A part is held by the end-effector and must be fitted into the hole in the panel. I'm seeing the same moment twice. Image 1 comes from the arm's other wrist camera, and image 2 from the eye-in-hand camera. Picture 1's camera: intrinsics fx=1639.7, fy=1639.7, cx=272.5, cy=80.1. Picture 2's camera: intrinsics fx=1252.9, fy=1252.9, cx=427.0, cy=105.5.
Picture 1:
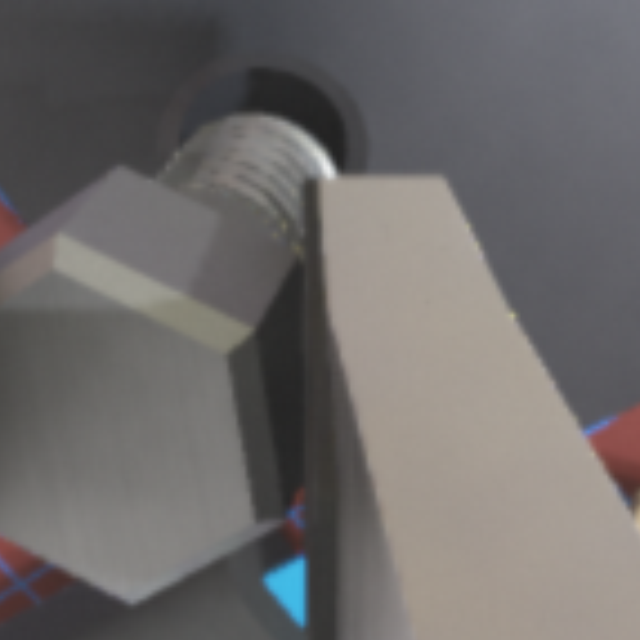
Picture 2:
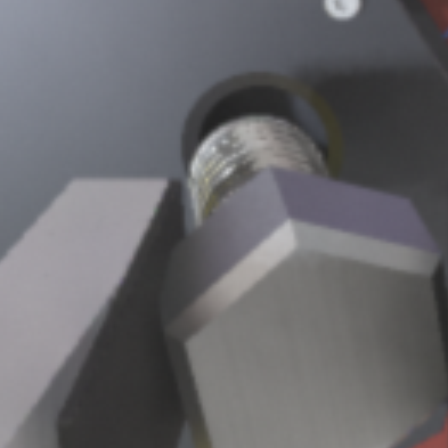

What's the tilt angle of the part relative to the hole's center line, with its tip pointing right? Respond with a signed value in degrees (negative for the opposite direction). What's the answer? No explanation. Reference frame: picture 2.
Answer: -14
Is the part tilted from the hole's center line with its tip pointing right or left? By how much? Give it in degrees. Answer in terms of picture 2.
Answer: left, 14°
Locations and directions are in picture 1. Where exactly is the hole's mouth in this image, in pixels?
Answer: (262, 149)
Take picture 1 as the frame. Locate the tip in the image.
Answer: (259, 190)
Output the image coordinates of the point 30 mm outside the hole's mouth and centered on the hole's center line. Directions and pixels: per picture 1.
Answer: (248, 311)
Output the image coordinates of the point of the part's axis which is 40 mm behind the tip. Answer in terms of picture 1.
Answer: (102, 416)
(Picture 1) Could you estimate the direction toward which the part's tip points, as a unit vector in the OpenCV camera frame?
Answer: [0.26, -0.33, 0.91]
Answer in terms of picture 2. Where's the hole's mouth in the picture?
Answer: (262, 149)
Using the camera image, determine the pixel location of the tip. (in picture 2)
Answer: (255, 175)
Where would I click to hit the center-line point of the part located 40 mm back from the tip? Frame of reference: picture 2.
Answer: (317, 352)
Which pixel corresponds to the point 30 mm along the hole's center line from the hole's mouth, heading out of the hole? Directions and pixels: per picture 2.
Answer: (235, 250)
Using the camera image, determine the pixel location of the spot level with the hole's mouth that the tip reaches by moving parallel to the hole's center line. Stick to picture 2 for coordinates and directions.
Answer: (262, 149)
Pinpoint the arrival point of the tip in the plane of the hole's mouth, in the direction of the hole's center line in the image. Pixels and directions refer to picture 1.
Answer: (262, 149)
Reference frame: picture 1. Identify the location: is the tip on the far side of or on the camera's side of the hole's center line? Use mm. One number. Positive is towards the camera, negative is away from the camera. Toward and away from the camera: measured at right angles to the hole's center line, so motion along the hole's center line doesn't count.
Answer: 0.0
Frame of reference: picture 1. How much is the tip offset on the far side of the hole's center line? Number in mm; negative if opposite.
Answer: 0.0
